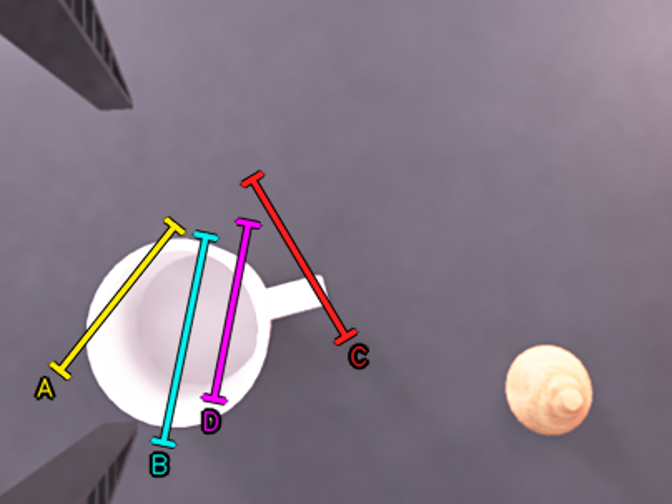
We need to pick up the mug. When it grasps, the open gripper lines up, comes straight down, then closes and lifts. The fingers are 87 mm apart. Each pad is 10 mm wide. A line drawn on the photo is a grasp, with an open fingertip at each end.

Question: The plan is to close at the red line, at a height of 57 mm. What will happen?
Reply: It's held firmly, and lifts cleanly.
